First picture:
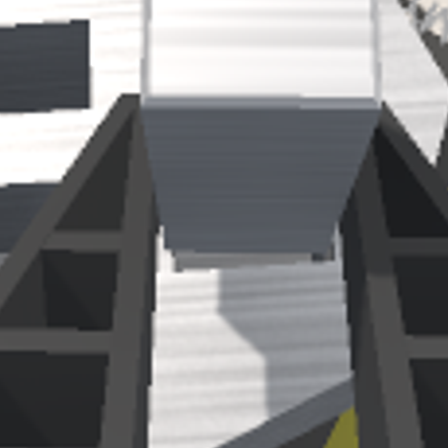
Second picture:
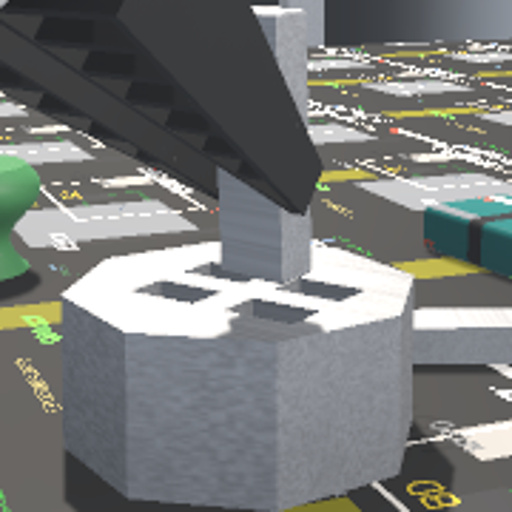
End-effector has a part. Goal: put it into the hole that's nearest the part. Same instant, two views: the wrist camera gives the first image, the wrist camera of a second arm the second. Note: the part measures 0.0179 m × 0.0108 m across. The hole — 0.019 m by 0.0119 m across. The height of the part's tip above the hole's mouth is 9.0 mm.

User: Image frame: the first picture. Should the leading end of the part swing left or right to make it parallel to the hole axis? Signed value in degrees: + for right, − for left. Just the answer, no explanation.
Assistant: 0

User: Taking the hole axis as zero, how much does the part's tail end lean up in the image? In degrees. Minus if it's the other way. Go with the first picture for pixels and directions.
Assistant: -3

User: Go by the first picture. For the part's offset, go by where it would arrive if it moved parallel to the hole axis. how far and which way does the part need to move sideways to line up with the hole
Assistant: 1 mm right

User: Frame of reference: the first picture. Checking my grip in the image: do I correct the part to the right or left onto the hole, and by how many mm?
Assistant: Right, 1 mm

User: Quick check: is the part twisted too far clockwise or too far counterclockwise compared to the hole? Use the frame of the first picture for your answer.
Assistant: clockwise

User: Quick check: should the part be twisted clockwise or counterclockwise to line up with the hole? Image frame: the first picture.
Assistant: counterclockwise
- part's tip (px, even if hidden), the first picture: (245, 205)
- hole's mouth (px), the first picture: (250, 216)
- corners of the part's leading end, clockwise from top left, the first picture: (173, 163), (318, 165), (319, 249), (171, 246)
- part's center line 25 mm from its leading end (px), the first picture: (250, 151)
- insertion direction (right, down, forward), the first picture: [0.03, 0.43, 0.90]
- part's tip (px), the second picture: (266, 272)
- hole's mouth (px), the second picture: (271, 310)
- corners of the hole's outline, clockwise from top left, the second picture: (222, 310), (252, 297), (320, 311), (292, 324)
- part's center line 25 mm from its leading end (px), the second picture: (263, 165)
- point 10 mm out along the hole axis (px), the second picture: (271, 268)
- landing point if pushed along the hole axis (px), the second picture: (266, 311)
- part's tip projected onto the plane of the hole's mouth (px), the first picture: (244, 225)
